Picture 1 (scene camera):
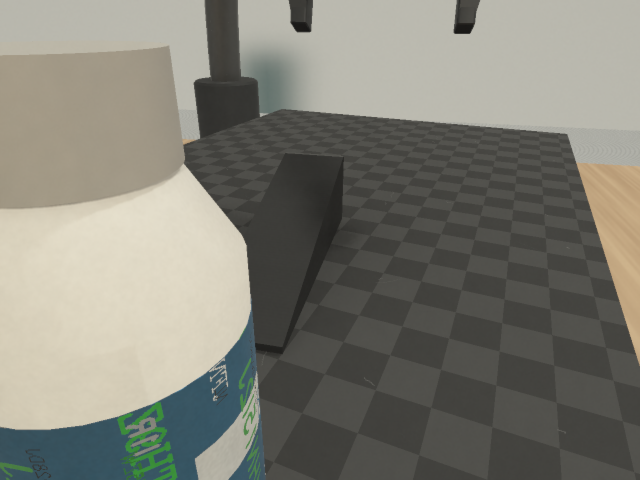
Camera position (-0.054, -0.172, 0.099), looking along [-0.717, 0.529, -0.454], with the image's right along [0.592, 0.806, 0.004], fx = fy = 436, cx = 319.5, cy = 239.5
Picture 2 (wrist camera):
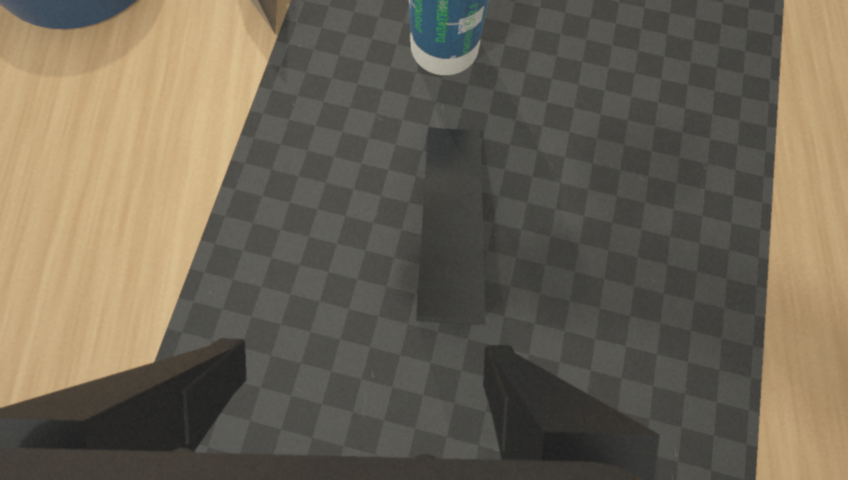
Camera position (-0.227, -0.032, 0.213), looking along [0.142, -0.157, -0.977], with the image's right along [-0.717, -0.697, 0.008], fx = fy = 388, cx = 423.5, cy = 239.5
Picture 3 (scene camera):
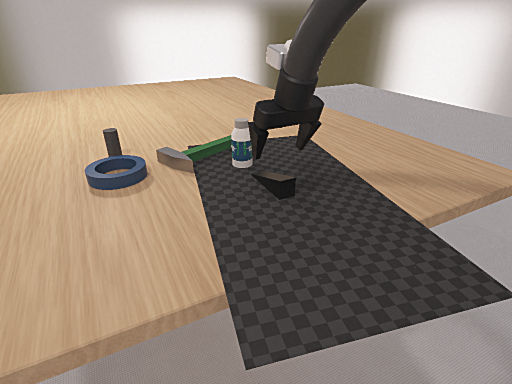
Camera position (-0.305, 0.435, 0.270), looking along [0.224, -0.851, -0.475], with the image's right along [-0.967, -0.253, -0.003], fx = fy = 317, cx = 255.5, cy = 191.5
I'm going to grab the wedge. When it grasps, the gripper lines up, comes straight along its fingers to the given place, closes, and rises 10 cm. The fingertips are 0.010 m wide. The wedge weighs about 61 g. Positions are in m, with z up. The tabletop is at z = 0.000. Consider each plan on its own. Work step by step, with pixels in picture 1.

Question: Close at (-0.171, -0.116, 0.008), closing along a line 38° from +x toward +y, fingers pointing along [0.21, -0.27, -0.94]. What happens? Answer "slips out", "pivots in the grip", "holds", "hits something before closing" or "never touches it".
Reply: Open fingertips: (166, 289) and (345, 322)
Their height above the table: 0.008 m
Way in: clear.
The fingers overlap it by 0.003 m from their tips.
Width at the pads: 0.030 m
Once gripped, the pads press on it about 5° from head-on.
Weight: about 61 g
Center of mass: (295, 226)
The pads can hold that.
Answer: holds

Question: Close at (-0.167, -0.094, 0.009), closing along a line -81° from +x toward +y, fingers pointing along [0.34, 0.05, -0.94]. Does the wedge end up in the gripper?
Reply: Open fingertips: (229, 328) and (365, 256)
Their height above the table: 0.009 m
Way in: clear.
The fingers overlap it by 0.007 m from their tips.
They meet a corner or a slope.
That's too steep for friction to hold.
Answer: No

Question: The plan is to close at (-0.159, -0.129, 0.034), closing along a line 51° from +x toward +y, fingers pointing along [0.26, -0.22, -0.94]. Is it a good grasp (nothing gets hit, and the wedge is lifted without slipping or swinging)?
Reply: Open fingertips: (108, 264) and (342, 271)
Their height above the table: 0.034 m
Way in: clear.
Between the pads: nothing. They close 0.046 m to the side of it.
Answer: No
